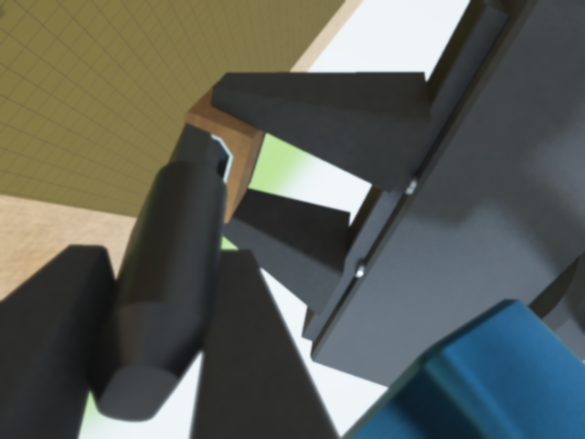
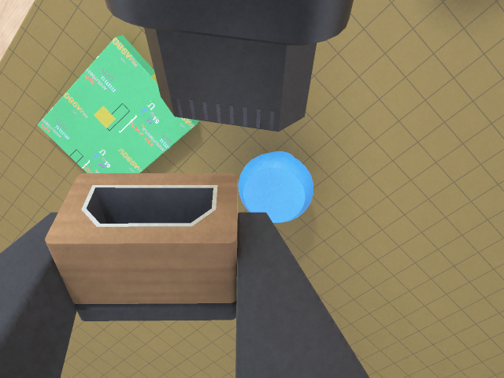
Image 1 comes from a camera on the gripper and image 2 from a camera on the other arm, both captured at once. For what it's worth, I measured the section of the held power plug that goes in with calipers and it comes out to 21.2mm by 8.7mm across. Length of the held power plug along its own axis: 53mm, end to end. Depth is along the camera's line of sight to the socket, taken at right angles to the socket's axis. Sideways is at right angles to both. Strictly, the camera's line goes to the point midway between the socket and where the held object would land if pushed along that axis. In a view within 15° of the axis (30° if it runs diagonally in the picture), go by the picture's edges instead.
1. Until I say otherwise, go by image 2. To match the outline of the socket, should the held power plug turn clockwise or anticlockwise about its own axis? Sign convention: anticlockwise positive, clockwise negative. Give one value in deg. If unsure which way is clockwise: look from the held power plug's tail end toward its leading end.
12
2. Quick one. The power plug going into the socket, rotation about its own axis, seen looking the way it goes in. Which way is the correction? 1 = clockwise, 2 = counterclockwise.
2
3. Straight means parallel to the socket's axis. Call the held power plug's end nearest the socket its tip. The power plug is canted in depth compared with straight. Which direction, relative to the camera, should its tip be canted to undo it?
Toward the camera
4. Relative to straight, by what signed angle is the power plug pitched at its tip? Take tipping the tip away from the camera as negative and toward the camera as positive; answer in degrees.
-16°
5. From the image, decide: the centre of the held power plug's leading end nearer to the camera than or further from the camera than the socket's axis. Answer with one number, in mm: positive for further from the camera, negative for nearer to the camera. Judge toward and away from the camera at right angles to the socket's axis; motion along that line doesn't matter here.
-3.0
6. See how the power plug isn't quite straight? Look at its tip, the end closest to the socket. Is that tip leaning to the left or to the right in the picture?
Right
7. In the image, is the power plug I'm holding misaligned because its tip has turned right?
Yes
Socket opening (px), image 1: (208, 171)
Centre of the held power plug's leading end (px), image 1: (188, 167)
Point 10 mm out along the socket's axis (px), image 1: (193, 191)
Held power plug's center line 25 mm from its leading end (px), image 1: (169, 250)
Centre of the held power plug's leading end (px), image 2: (232, 103)
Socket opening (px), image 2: (150, 204)
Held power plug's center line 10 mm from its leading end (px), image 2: (230, 44)
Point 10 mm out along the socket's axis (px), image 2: (141, 158)
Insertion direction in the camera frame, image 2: [-0.02, 0.77, 0.64]
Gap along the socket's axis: 20.3 mm
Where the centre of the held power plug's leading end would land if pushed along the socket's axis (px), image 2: (234, 206)
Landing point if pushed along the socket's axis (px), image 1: (220, 126)
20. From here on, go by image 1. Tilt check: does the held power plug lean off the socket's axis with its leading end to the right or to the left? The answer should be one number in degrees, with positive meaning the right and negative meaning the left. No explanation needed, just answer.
-15
